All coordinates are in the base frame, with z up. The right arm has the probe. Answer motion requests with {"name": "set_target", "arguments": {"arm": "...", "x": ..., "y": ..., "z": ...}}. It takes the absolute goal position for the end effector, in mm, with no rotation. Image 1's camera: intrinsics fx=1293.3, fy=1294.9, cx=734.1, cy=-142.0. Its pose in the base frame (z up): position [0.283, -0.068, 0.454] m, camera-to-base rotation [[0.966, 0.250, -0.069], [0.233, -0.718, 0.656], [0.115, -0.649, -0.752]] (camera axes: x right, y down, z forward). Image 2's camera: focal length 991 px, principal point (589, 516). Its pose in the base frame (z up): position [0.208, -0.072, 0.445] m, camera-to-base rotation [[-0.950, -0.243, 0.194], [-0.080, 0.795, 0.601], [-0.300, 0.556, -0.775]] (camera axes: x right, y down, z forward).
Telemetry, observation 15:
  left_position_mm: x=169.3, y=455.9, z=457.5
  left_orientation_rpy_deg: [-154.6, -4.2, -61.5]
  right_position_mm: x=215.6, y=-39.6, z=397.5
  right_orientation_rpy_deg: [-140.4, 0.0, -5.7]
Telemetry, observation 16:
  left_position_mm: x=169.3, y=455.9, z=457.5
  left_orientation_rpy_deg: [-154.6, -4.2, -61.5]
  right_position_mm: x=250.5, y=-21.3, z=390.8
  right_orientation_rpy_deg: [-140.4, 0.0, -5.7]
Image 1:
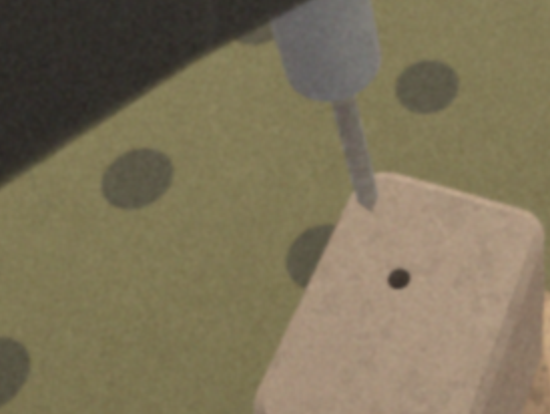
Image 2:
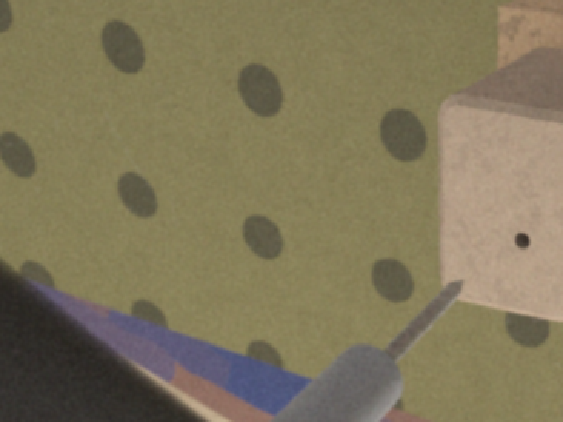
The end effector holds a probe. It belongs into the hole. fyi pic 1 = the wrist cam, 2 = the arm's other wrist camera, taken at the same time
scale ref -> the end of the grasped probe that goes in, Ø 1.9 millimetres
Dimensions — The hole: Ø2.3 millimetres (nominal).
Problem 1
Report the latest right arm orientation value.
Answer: [-140.4, 0.0, -5.7]
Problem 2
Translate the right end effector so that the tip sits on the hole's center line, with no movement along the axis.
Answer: {"name": "set_target", "arguments": {"arm": "right", "x": 250.5, "y": -19.1, "z": 390.8}}
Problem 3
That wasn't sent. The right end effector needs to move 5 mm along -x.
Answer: {"name": "set_target", "arguments": {"arm": "right", "x": 245.5, "y": -21.3, "z": 390.8}}
